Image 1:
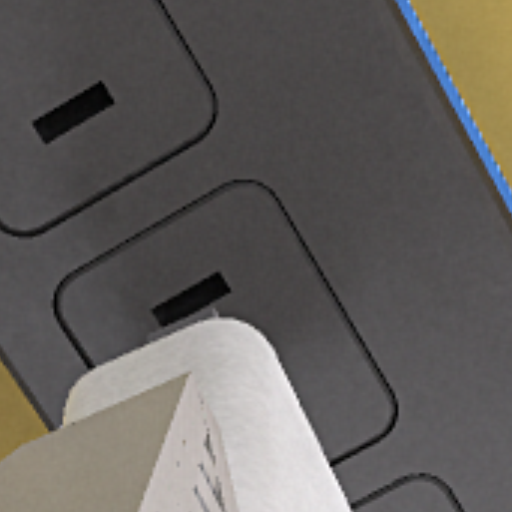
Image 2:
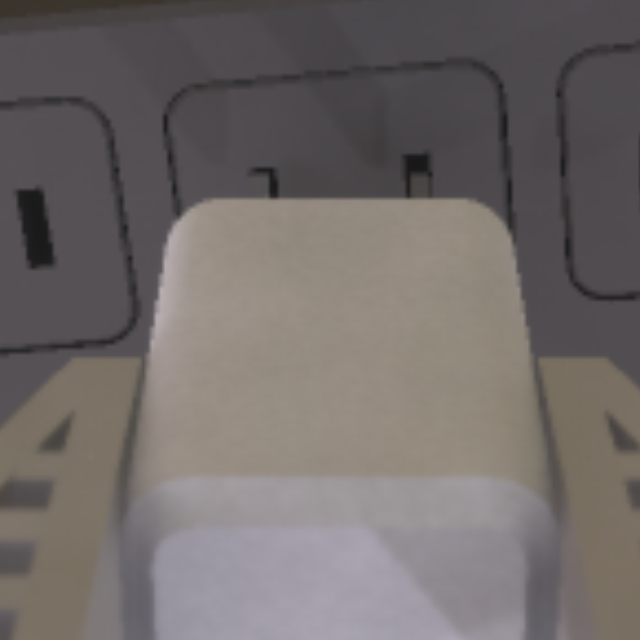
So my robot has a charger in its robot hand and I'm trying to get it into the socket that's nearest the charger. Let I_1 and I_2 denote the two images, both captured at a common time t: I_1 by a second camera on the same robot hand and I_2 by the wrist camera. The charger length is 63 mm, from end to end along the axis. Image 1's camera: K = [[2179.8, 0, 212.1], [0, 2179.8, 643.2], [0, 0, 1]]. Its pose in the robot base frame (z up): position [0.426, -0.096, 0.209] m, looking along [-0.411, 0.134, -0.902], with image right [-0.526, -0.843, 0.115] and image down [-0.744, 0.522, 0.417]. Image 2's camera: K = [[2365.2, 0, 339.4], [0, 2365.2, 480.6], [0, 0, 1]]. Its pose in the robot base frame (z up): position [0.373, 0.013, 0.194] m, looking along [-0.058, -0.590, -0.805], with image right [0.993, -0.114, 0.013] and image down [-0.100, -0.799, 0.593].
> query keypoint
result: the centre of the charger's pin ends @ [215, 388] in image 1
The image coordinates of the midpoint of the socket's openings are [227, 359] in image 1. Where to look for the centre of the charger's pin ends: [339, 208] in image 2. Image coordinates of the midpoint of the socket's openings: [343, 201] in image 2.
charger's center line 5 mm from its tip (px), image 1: [215, 410]
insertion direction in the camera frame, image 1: [0.00, -0.48, 0.88]
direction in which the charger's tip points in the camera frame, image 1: [0.00, -0.48, 0.88]
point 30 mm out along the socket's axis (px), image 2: [343, 359]
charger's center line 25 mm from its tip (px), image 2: [339, 341]
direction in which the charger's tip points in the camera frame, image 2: [0.00, -0.48, 0.88]
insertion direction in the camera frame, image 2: [0.00, -0.48, 0.88]
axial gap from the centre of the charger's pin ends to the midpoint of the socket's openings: 5.0 mm
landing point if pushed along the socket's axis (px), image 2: [339, 185]
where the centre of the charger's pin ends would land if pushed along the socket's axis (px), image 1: [215, 367]
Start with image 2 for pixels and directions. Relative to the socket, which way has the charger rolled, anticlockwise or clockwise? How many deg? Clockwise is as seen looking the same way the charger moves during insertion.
6 deg clockwise
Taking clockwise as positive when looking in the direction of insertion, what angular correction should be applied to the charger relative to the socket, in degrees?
-6°
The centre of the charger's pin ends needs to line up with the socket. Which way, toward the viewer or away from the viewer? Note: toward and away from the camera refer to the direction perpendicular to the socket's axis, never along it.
away
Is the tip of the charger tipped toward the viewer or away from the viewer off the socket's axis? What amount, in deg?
0 deg
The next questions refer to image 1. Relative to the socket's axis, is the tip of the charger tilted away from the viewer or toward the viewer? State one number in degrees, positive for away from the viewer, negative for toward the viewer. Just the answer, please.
0
